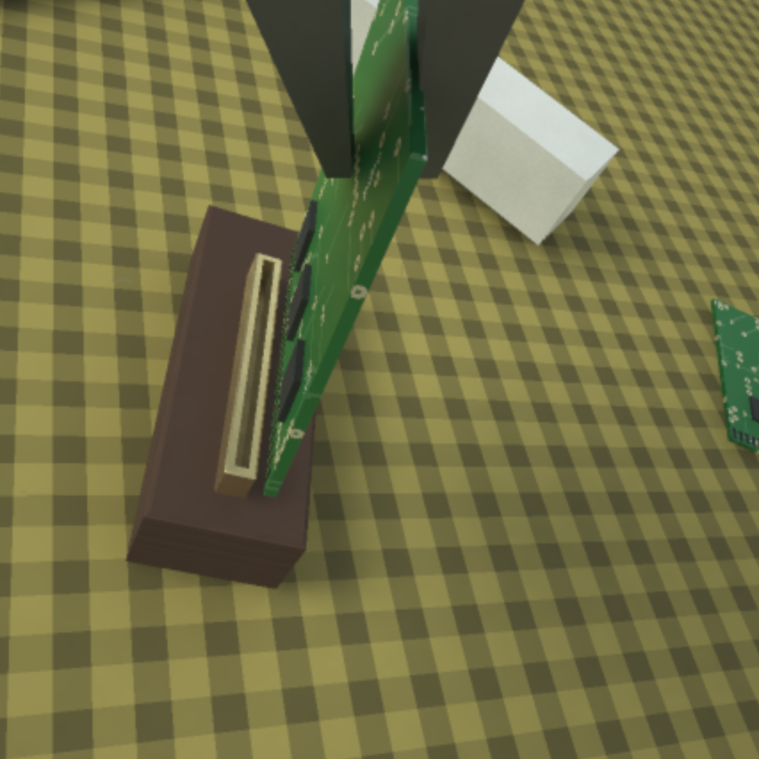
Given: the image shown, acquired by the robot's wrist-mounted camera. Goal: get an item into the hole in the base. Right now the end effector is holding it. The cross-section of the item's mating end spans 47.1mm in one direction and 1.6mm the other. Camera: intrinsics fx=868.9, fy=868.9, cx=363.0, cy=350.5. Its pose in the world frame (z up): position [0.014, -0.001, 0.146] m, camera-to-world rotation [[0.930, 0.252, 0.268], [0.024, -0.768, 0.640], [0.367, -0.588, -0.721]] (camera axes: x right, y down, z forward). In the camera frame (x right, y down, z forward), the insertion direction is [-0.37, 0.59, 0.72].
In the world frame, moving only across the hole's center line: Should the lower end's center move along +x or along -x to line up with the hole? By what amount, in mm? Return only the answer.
0 mm
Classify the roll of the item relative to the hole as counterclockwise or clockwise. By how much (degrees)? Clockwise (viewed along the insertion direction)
Clockwise, 1 degree
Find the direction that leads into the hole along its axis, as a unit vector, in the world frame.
[0.00, 0.00, -1.00]
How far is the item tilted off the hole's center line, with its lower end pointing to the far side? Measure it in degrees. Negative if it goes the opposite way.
-2
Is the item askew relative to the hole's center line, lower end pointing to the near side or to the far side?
Near side
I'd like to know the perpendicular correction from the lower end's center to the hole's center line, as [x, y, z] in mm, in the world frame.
[0.2, 18.6, 0.0]
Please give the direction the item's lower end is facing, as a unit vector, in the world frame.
[0.06, -0.05, -1.00]
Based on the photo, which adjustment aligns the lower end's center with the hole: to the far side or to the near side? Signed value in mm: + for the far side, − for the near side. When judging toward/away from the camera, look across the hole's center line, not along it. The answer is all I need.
+18
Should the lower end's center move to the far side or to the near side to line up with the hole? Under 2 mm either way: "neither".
Far side
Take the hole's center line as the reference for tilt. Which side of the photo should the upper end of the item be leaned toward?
The right.
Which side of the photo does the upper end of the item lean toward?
The left.
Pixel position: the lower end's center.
[283, 362]
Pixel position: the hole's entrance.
[256, 353]
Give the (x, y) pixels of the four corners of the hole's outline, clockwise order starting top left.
[263, 258], [275, 262], [249, 468], [234, 465]
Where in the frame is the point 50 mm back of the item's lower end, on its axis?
[396, 69]
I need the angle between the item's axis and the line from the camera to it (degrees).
43 degrees
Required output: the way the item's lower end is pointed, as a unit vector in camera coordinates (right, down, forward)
[-0.31, 0.64, 0.70]
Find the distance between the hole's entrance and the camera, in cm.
15.8 cm
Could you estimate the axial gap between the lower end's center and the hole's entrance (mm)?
22 mm
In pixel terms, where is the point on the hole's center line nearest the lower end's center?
[294, 273]
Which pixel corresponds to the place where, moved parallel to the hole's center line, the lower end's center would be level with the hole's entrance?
[244, 439]
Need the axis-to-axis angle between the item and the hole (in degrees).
5 degrees
